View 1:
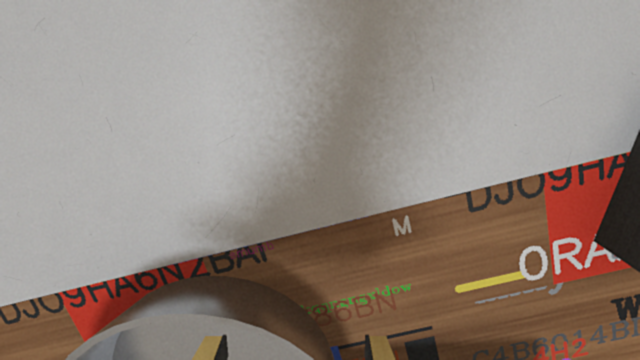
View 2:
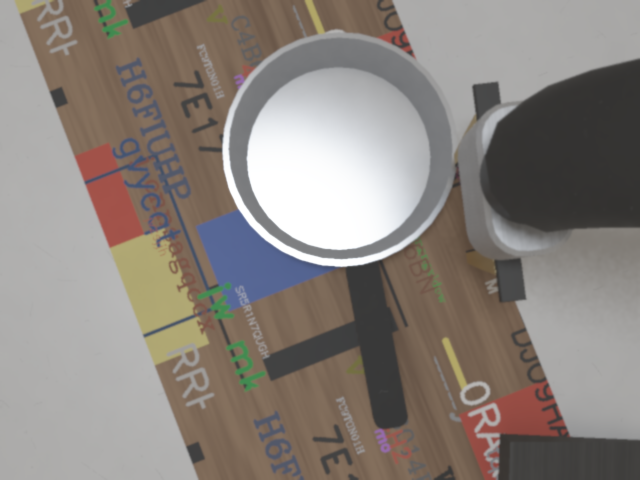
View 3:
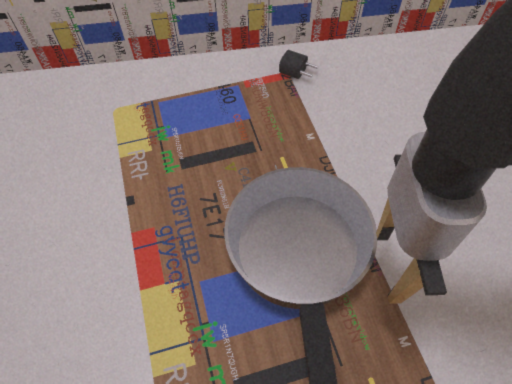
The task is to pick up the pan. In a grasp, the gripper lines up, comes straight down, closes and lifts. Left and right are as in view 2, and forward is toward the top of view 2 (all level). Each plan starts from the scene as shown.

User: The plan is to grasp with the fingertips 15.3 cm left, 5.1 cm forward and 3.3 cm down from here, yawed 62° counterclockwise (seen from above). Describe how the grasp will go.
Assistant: It swings in the fingers, since they grip too far from its center of mass.

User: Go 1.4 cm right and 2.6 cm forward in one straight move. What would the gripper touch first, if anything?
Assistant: Nothing
